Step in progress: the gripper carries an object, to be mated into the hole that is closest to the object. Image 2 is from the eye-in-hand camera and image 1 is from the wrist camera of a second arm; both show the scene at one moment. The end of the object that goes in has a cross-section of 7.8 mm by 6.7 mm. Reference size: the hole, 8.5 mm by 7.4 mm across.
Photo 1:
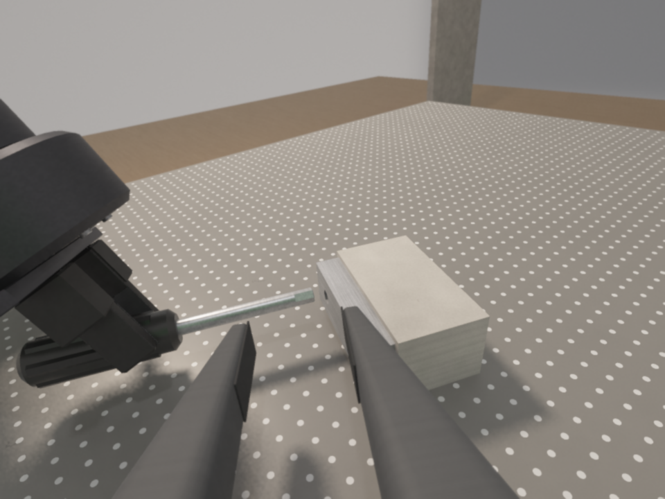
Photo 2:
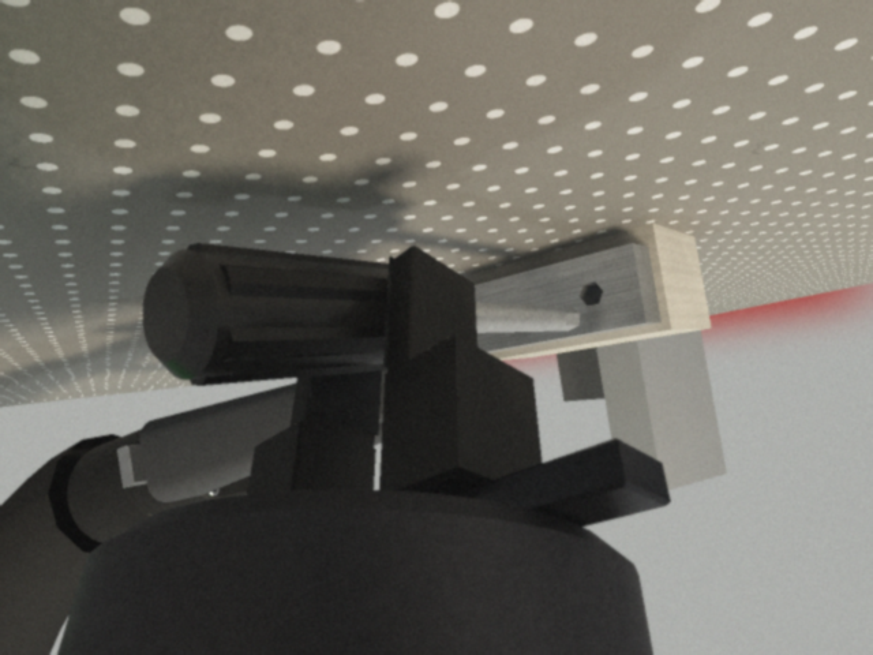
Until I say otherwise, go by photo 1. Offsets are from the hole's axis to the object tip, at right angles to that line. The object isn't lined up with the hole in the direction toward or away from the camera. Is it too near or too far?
Too near
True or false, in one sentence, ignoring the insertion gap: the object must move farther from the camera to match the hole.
True, it must move farther from the camera.
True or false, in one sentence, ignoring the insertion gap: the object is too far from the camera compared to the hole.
False, it is not too far from the camera.
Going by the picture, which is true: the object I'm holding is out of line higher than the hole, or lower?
higher
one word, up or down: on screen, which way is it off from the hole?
up
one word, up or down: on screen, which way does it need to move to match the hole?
down
